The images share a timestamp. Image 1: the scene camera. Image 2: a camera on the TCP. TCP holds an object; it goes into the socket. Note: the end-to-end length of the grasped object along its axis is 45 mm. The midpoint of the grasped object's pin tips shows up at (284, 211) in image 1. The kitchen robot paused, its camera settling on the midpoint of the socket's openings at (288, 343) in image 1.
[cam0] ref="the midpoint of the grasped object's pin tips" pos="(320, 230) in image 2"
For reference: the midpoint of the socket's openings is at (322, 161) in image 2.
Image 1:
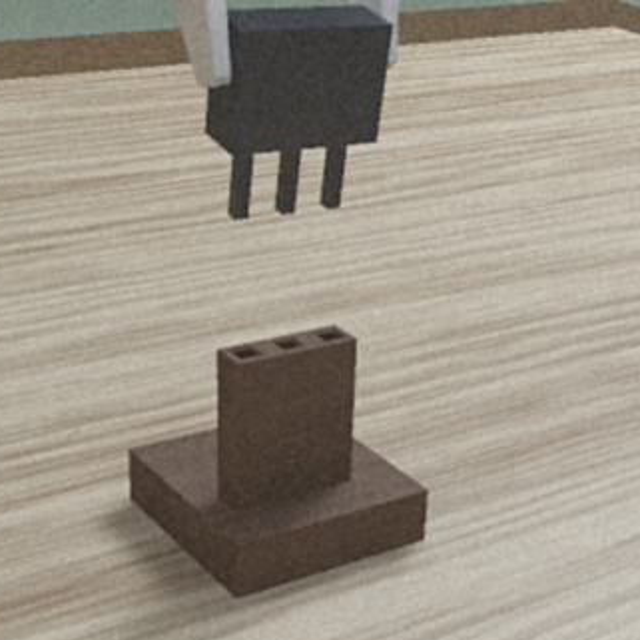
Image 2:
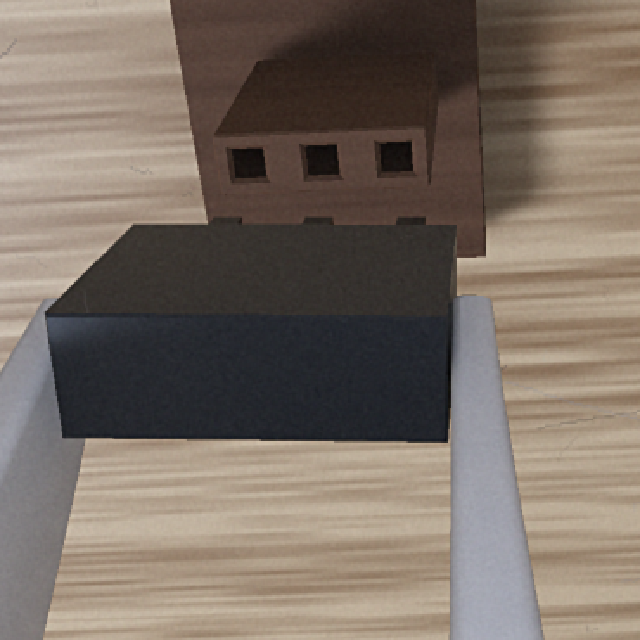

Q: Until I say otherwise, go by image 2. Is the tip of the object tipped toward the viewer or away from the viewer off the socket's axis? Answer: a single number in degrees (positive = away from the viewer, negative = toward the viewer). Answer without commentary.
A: 7
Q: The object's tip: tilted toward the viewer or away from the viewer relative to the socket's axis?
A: Away
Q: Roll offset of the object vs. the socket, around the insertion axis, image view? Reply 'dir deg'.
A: cw 2
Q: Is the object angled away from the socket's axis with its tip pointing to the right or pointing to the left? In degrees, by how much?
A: 3 degrees right
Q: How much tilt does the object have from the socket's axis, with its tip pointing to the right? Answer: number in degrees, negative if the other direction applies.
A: 3
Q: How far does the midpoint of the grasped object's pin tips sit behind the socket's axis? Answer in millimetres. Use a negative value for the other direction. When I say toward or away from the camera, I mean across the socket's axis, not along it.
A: -6.0
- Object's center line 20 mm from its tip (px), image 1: (293, 128)
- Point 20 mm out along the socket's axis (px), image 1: (290, 266)
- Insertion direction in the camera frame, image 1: [-0.07, 0.88, 0.47]
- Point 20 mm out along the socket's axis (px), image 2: (305, 213)
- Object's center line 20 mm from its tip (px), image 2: (294, 284)
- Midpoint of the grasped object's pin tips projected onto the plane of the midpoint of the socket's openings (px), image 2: (348, 133)
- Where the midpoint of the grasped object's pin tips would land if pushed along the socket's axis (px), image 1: (281, 353)
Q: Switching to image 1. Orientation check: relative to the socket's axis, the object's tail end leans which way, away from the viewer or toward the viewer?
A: Toward
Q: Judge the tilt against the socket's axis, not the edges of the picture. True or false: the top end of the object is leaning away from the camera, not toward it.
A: False
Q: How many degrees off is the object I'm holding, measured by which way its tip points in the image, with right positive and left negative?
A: -4°
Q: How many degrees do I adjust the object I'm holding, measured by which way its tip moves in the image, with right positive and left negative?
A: 4°
